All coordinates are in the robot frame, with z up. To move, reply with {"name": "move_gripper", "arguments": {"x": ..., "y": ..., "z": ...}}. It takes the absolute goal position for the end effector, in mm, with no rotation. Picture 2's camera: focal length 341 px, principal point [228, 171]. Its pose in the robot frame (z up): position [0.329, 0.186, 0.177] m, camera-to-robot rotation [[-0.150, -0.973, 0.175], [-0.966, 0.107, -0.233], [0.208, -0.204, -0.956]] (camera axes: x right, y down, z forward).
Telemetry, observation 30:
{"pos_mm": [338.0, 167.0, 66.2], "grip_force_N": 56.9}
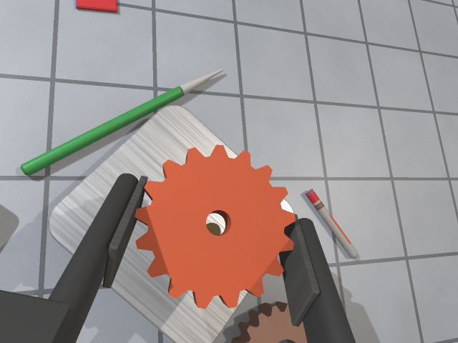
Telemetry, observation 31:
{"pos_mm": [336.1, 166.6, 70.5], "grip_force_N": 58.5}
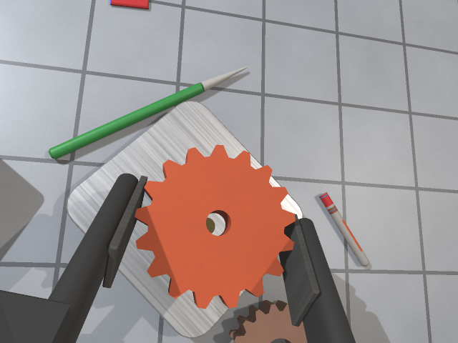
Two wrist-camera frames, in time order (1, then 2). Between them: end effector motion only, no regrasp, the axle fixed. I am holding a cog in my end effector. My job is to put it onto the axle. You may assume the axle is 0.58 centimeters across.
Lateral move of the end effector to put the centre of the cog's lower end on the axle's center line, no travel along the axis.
{"name": "move_gripper", "arguments": {"x": 336.2, "y": 167.8, "z": 70.5}}

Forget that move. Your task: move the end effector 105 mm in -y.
{"name": "move_gripper", "arguments": {"x": 336.1, "y": 61.6, "z": 70.5}}

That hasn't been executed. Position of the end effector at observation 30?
[338.0, 167.0, 66.2]
